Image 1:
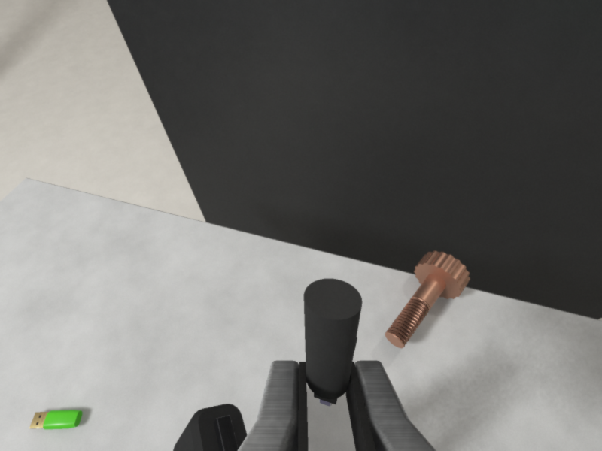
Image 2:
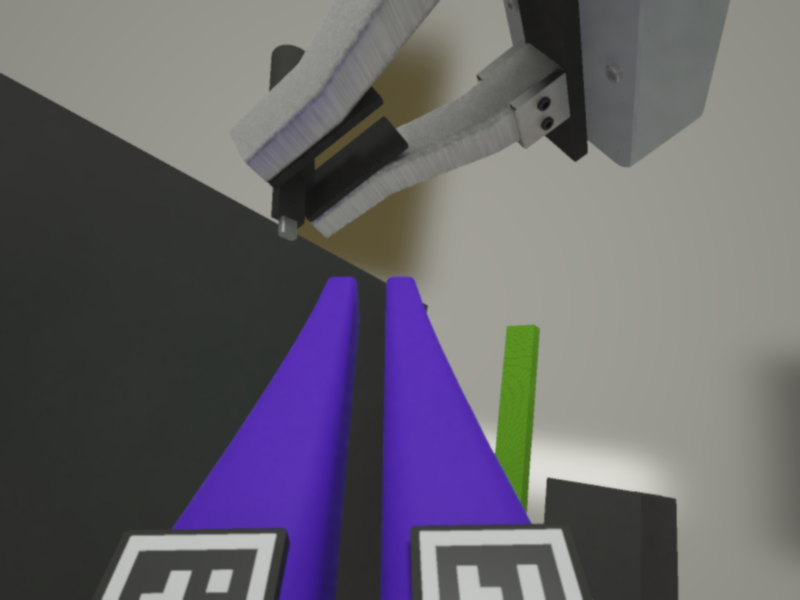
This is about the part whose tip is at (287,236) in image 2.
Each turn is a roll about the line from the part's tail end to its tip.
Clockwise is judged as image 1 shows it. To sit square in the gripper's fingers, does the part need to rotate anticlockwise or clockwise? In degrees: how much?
19° anticlockwise
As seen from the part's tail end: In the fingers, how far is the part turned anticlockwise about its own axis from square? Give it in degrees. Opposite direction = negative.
-19
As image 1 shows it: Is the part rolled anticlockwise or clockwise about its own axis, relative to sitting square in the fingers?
clockwise
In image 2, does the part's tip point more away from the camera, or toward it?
toward
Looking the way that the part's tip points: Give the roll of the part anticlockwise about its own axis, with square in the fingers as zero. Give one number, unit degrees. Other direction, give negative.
-19
